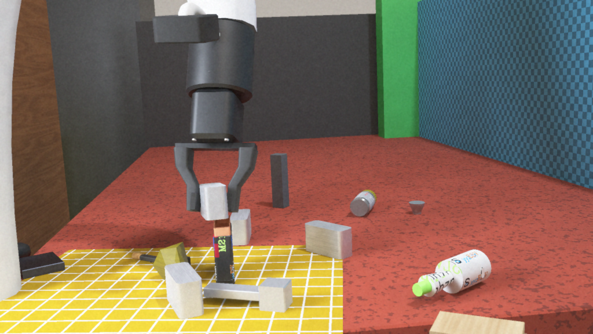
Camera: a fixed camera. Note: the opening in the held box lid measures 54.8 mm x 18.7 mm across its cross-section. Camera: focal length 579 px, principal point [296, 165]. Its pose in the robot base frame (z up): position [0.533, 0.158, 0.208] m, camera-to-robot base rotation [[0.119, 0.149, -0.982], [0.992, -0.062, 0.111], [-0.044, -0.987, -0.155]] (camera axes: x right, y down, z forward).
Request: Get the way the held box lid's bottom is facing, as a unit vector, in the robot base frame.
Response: [0.11, 0.01, -0.99]
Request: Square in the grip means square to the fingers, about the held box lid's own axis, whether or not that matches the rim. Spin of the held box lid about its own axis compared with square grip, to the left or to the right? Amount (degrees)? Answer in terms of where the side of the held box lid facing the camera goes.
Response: 23° right
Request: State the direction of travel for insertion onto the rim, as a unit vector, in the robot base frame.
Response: [0.00, 0.00, -1.00]
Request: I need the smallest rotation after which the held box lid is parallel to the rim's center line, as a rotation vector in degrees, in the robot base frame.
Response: [-1, 6, 0]
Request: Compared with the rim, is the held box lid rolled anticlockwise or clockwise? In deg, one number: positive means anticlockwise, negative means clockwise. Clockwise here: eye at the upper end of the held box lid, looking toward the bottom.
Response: 9
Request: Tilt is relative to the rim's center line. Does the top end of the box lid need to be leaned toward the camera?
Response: Yes
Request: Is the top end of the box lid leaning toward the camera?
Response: No
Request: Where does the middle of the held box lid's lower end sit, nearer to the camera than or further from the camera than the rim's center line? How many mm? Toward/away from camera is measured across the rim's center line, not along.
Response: Hard to tell from this view: somewhere between 16.0 mm nearer and 3.0 mm further. A closer look or another angle would help.
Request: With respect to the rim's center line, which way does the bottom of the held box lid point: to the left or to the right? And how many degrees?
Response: 1° right
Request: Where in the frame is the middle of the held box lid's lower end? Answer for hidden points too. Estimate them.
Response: [214, 216]
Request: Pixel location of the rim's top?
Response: [222, 221]
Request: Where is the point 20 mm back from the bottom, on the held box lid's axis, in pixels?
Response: [212, 197]
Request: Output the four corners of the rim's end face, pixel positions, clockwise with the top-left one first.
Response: [214, 216], [229, 214], [230, 227], [213, 228]
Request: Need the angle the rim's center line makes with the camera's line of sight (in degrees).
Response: 76
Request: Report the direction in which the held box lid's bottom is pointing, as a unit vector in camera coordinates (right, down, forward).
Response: [0.07, 1.00, 0.05]
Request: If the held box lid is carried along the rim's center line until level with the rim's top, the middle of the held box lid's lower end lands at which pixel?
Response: [214, 222]
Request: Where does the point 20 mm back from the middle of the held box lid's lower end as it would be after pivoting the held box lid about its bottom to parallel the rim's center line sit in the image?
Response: [212, 197]
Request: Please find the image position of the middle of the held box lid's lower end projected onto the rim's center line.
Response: [221, 215]
